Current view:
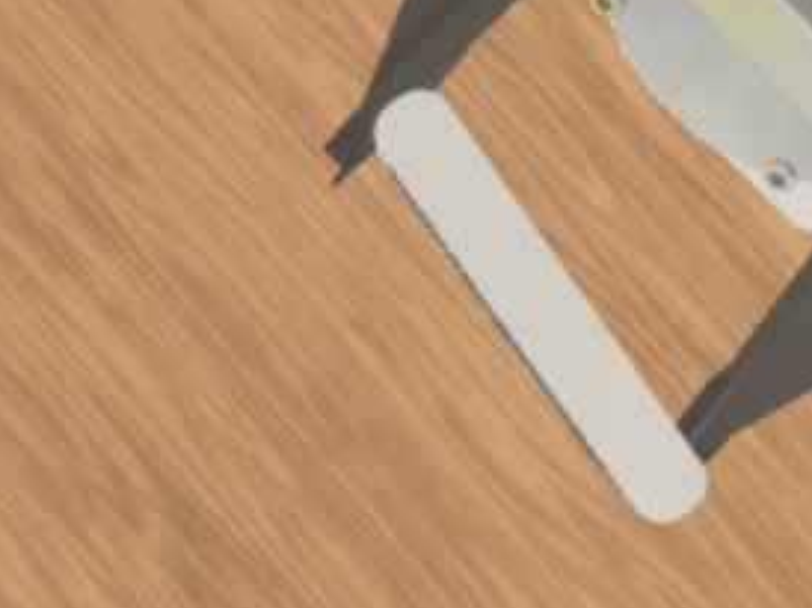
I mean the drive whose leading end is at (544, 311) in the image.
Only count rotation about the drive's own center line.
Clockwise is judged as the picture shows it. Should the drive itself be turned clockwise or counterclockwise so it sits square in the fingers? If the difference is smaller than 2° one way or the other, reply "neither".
counterclockwise
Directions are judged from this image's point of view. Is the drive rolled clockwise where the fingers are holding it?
yes
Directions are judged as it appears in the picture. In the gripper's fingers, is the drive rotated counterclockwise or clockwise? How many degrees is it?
clockwise, 11°
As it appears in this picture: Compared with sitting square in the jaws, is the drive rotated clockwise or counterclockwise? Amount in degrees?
clockwise, 11°
